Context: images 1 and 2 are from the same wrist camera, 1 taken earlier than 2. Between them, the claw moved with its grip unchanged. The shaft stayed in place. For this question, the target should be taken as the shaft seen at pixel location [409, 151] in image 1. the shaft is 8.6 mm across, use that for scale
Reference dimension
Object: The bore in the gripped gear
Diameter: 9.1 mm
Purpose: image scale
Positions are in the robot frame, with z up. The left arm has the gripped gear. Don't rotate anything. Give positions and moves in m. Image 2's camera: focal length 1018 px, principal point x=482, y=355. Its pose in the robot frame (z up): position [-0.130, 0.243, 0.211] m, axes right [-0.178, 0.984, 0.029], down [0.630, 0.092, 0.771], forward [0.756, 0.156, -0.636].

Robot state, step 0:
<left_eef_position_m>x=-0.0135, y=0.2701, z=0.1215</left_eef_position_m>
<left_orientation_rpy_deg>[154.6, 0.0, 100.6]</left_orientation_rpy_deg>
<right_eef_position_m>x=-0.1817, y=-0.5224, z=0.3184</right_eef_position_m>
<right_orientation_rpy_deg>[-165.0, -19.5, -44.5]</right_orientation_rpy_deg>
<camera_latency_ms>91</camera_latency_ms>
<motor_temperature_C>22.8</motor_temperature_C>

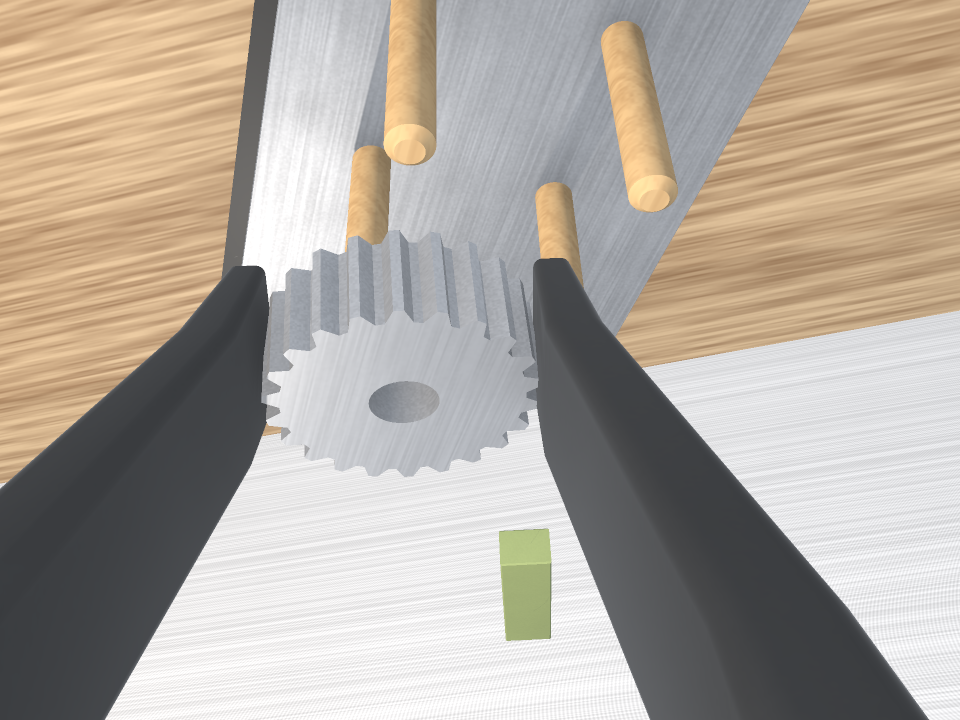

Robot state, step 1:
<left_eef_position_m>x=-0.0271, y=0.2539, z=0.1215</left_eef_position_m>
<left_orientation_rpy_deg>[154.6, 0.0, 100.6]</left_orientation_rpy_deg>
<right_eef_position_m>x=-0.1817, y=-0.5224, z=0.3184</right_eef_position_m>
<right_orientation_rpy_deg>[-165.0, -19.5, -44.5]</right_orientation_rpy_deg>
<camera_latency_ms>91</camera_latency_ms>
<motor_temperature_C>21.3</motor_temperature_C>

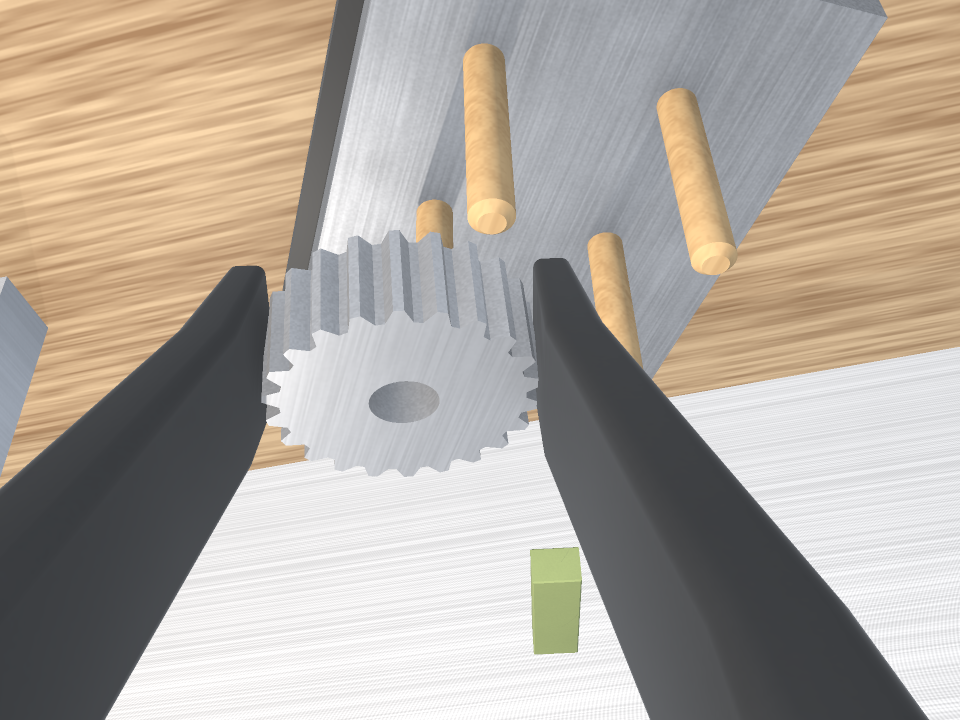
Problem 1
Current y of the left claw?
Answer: 0.2539 m

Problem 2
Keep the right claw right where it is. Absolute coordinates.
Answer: x=-0.1817, y=-0.5224, z=0.3184

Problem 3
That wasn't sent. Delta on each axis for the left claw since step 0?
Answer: x=-0.0136, y=-0.0162, z=0.0000
